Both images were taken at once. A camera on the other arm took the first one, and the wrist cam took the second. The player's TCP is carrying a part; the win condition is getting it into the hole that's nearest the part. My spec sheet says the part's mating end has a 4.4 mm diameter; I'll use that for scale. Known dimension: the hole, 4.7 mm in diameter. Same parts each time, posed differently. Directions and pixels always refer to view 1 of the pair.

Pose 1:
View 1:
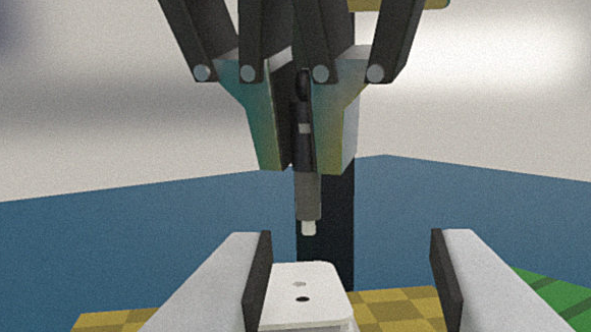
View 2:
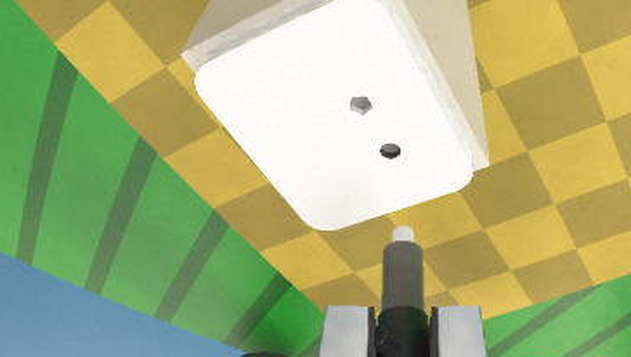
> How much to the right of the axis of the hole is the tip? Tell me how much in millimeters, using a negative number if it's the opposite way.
2.7
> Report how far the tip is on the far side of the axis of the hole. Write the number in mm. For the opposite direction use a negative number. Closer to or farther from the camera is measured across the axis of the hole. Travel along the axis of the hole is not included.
-2.4
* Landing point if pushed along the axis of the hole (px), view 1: (310, 301)

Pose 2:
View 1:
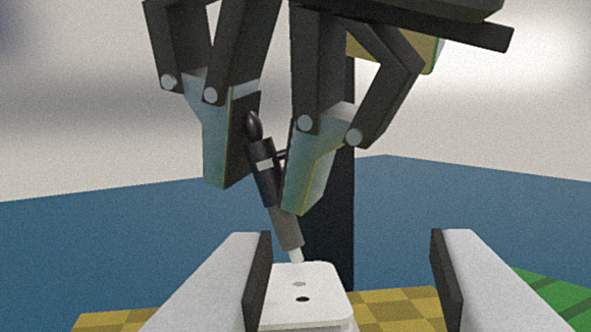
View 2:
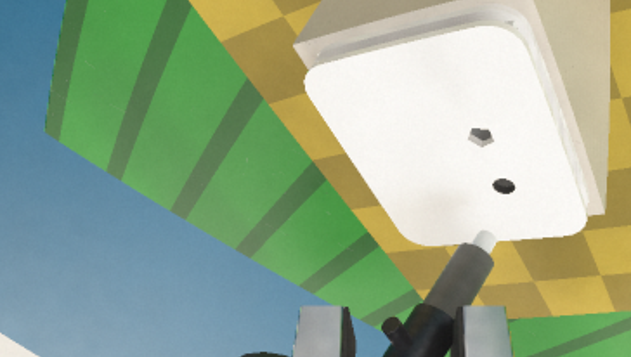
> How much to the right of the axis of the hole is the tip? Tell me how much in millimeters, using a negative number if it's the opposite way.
-1.3
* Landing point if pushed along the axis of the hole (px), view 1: (299, 299)
